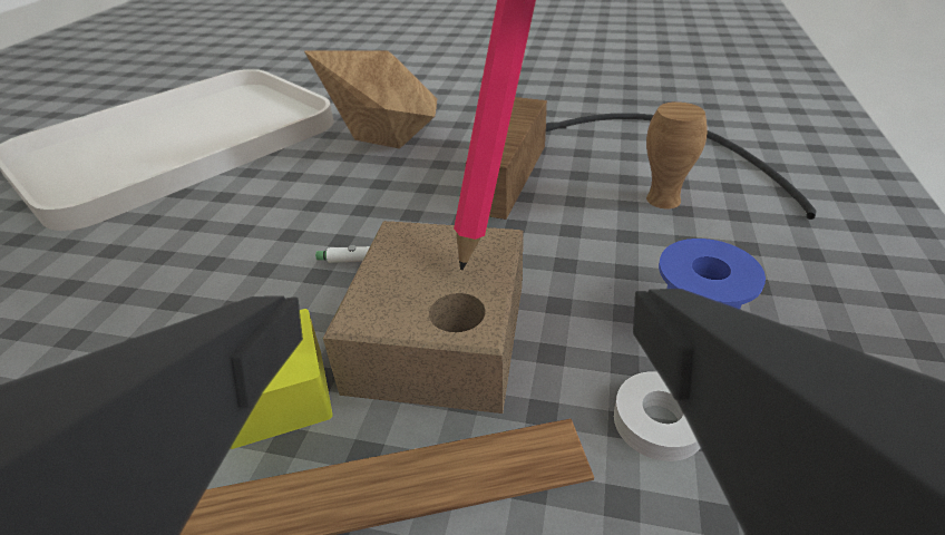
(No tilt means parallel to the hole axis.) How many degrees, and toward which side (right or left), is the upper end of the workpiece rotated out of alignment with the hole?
14° to the right
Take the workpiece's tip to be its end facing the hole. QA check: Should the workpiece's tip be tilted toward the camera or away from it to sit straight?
The tip should be tilted 11° away from the camera.
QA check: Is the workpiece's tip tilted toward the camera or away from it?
The tip is tilted 11° toward the camera.
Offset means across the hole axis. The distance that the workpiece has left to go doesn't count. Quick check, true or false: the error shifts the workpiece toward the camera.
False
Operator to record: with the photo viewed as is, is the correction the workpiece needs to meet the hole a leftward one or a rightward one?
Leftward
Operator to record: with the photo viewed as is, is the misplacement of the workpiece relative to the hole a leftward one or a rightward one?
Rightward
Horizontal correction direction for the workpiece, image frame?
left
